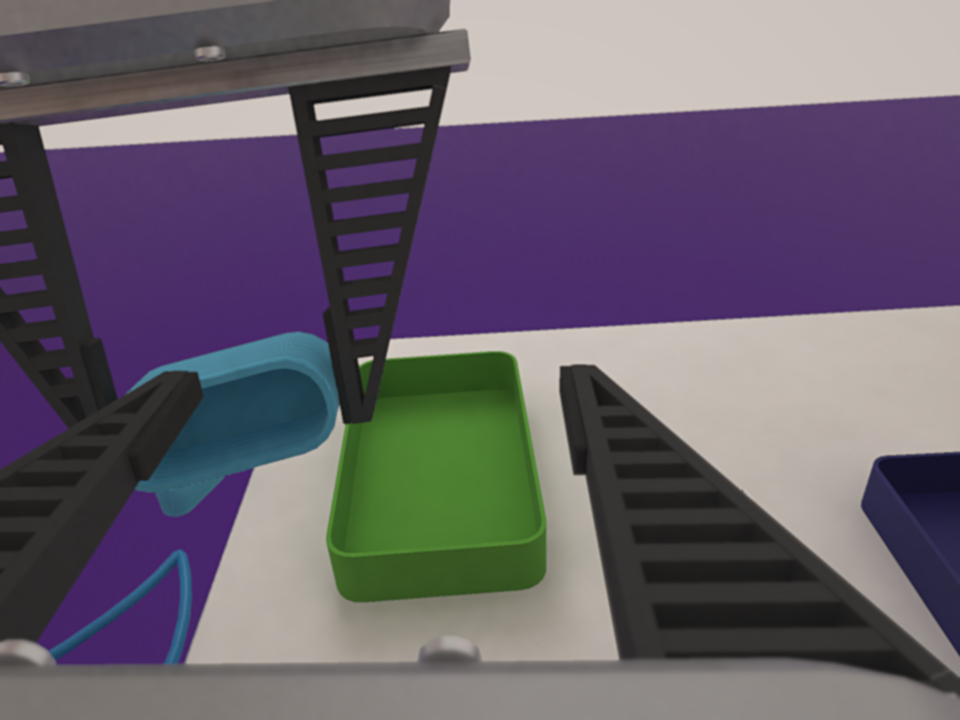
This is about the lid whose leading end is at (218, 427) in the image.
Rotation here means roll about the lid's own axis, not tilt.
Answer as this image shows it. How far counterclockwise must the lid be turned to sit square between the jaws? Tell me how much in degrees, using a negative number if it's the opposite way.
-7
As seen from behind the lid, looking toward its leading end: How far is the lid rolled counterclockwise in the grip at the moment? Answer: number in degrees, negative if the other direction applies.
-7
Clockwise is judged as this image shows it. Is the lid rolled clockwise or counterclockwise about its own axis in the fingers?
Counterclockwise
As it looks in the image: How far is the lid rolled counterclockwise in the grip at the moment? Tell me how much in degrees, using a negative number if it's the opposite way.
7
